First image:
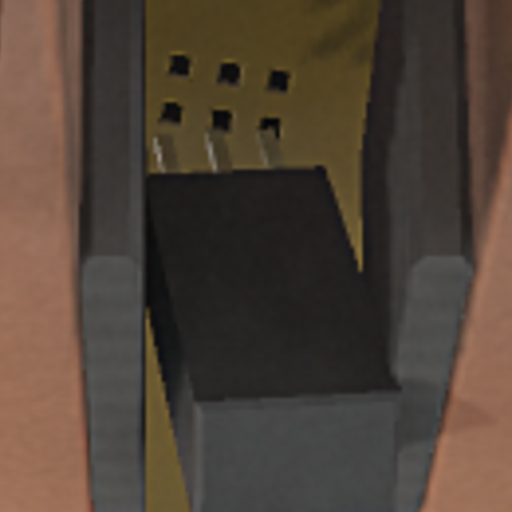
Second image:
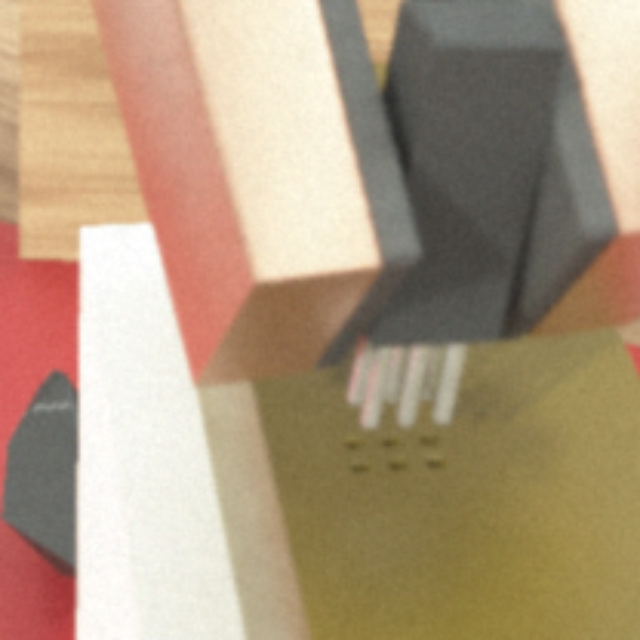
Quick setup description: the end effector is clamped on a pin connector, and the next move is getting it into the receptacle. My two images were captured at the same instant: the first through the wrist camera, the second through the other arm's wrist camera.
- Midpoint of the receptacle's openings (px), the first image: (226, 97)
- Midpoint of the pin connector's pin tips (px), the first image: (214, 162)
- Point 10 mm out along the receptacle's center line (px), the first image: (228, 182)
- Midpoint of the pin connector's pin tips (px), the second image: (398, 410)
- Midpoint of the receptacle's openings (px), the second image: (394, 452)
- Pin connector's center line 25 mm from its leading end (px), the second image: (472, 72)
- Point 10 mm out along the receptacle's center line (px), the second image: (405, 326)
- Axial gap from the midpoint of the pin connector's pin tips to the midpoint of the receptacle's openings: 4.5 mm
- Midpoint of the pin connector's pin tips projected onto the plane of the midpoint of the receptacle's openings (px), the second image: (393, 466)
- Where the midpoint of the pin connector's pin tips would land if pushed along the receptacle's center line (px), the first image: (213, 124)

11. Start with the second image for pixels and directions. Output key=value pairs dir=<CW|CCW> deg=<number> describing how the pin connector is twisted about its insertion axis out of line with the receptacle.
dir=CCW deg=9

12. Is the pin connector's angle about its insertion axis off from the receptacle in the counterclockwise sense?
Yes.

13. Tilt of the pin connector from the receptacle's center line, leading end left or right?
Left

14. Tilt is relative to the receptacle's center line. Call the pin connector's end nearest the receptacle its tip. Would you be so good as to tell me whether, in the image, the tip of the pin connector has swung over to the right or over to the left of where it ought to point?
It has swung 6° over to the left.

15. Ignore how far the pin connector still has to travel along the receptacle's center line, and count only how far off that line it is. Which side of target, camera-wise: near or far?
Near.

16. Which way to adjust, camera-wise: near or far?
Far.

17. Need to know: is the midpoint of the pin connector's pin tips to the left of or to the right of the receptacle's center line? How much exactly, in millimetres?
0.0 mm

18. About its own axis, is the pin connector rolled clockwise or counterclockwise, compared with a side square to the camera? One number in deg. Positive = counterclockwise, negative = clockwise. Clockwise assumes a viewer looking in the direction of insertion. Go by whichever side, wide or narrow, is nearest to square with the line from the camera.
+27

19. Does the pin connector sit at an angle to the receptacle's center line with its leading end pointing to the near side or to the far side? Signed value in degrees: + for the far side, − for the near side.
-1

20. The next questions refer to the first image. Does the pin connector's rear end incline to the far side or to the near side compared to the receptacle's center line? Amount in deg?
Far side, 1 deg

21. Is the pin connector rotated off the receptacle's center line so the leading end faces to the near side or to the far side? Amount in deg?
Near side, 1 deg

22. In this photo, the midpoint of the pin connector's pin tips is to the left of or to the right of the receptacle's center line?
Left

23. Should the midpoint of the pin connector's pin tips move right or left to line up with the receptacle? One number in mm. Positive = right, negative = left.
+0.7
